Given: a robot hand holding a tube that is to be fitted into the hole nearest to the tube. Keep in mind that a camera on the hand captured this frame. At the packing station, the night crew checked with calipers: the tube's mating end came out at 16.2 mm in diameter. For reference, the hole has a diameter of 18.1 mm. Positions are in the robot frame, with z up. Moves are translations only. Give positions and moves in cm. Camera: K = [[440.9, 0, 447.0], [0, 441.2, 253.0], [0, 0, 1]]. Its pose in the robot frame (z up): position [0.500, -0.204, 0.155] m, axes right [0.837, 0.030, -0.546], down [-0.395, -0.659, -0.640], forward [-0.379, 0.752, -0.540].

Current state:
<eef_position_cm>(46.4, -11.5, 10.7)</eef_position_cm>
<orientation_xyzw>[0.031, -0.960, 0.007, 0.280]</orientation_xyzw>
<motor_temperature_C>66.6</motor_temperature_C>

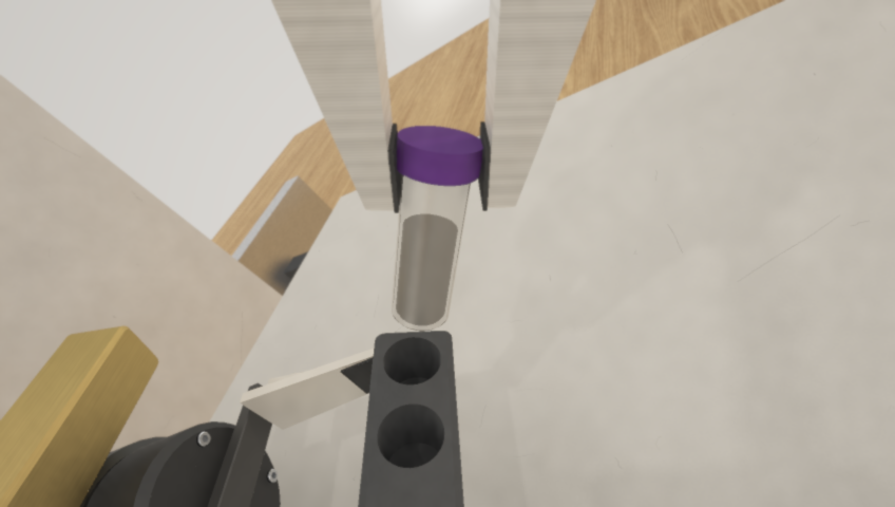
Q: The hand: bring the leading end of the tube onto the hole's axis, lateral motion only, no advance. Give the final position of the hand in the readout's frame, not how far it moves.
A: (46.1, -11.5, 10.9)

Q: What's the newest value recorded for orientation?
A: [0.031, -0.960, 0.007, 0.280]
